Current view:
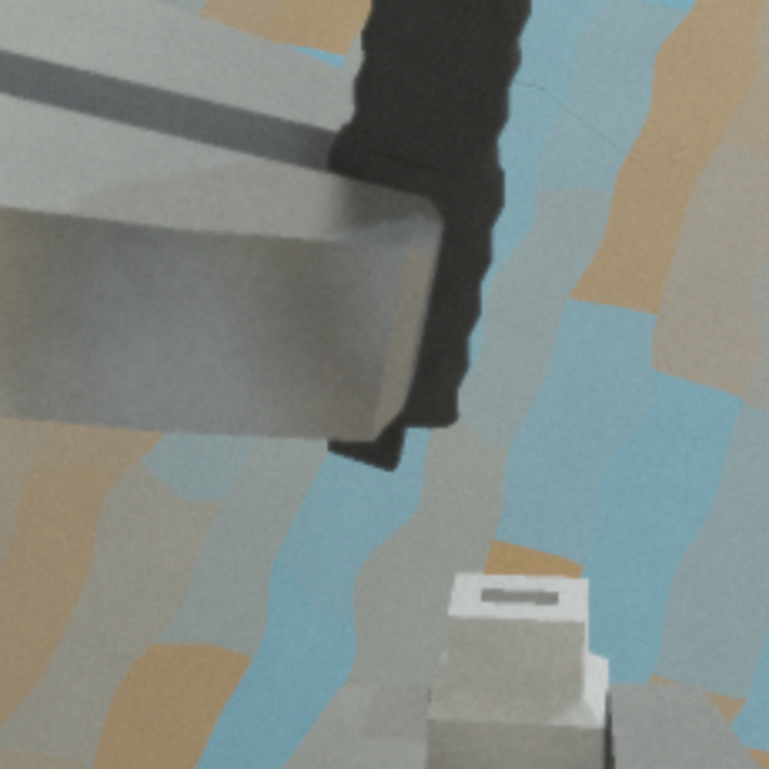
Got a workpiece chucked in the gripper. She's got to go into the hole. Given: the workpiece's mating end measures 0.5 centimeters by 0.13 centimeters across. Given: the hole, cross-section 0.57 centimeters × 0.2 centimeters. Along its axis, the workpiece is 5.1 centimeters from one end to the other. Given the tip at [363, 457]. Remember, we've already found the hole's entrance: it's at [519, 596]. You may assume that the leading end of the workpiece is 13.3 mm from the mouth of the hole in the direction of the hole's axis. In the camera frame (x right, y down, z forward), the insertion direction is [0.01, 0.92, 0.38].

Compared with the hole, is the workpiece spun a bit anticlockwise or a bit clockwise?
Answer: clockwise

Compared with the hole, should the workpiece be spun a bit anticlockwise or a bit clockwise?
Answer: anticlockwise

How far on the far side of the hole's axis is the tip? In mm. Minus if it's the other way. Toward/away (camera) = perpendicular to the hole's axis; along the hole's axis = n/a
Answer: -3.4

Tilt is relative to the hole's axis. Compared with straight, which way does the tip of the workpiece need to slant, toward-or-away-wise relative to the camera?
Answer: Toward the camera

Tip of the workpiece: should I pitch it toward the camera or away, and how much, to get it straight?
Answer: Toward, 8°

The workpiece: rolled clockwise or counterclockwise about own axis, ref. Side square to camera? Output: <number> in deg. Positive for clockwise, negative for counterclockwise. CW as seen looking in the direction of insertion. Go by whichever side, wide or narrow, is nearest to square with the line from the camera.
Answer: 13

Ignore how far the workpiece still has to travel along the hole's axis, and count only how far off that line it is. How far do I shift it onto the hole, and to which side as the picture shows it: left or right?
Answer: 10.9 mm to the right

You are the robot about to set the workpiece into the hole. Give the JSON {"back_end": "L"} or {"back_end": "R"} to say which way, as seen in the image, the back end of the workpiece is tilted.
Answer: {"back_end": "R"}

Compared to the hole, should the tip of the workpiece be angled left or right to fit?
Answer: Right.

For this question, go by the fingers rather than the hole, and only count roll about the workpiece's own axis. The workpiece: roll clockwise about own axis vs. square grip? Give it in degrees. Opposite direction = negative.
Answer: 8
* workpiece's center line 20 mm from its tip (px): [411, 204]
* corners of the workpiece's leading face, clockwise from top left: [332, 442], [400, 464], [394, 473], [325, 451]
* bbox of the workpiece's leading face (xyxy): [325, 442, 400, 473]
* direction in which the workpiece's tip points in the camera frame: [-0.19, 0.85, 0.50]
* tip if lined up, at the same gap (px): [518, 432]
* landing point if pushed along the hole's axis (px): [369, 624]
